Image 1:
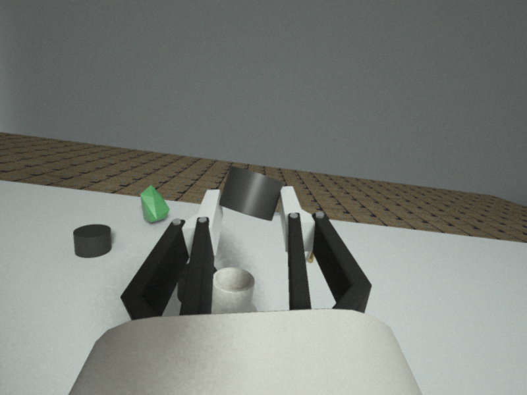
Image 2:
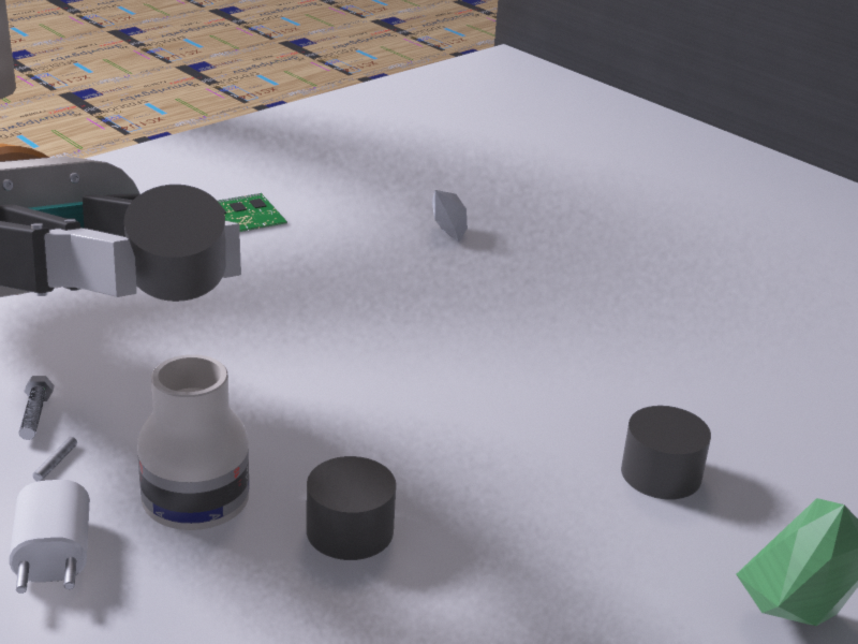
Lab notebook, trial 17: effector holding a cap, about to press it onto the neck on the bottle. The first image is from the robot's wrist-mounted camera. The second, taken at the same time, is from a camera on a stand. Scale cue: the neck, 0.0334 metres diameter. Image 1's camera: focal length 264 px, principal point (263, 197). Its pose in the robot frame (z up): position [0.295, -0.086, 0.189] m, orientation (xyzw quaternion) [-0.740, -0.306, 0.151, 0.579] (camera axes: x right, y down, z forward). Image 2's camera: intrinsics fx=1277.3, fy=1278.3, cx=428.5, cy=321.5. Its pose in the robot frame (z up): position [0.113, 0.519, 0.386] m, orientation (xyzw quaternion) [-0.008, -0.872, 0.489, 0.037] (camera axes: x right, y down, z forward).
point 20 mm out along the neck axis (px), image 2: (187, 335)
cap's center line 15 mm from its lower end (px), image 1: (251, 192)

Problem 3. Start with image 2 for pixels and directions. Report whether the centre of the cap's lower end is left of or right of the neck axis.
left

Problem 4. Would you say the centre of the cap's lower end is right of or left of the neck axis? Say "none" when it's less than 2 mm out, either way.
left
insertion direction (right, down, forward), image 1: [-0.13, 0.95, 0.28]
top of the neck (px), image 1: (233, 278)
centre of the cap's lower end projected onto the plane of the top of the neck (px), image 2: (183, 375)
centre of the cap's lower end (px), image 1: (245, 212)
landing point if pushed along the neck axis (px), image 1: (237, 279)
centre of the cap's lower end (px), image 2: (177, 264)
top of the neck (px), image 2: (189, 374)
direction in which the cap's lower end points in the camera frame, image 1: [-0.30, 0.95, -0.02]

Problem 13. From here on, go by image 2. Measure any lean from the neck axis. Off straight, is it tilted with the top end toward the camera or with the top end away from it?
Top toward

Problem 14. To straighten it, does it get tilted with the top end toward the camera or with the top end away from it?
Top away
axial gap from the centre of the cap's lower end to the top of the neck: 55.6 mm
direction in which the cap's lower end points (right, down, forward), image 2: [-0.12, 0.62, 0.78]
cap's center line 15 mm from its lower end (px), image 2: (176, 240)
